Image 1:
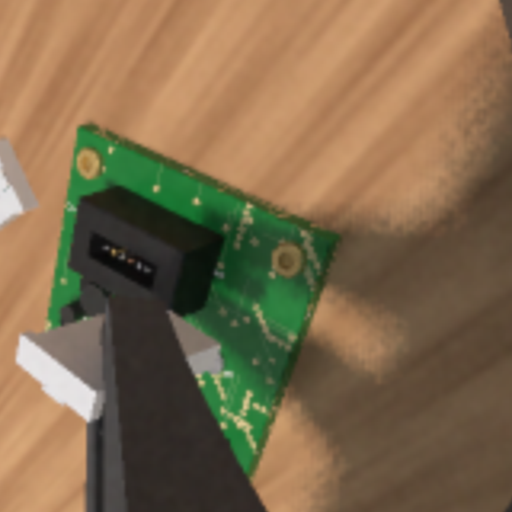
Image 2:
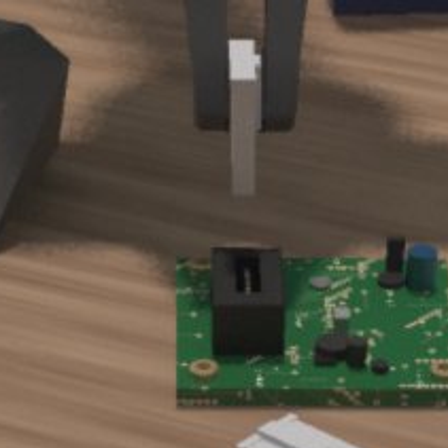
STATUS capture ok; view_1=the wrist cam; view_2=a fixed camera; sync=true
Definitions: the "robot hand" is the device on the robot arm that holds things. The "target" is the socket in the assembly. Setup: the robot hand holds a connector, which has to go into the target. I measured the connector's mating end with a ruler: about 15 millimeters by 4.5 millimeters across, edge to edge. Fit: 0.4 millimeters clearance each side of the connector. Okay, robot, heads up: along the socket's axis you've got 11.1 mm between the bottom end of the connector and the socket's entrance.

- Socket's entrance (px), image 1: [121, 260]
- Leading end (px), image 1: [183, 332]
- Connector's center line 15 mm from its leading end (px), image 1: [117, 355]
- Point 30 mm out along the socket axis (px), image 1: [1, 307]
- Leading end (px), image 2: [243, 177]
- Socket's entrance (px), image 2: [247, 274]
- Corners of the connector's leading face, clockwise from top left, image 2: [231, 159], [252, 159], [254, 196], [233, 196]
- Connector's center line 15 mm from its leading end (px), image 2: [242, 114]
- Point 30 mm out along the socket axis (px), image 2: [251, 139]
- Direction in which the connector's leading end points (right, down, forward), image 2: [0.03, 0.74, 0.68]
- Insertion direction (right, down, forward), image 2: [0.00, 0.80, 0.60]
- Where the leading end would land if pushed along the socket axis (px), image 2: [241, 225]
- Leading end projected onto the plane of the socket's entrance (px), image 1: [223, 313]
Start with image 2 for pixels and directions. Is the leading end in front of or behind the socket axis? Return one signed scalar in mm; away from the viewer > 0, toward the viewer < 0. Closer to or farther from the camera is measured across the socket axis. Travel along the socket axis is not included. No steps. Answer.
22.7
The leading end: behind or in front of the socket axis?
Behind
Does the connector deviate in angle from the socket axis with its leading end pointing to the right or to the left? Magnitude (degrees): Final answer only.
Right, 2°
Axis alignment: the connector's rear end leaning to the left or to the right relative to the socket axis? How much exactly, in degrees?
Left, 2°
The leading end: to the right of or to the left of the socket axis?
Left
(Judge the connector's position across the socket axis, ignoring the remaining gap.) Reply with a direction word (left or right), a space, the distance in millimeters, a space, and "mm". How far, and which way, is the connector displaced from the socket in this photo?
left 1.5 mm
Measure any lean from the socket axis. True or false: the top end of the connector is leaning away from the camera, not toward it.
False
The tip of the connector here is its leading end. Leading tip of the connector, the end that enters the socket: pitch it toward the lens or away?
Toward the lens
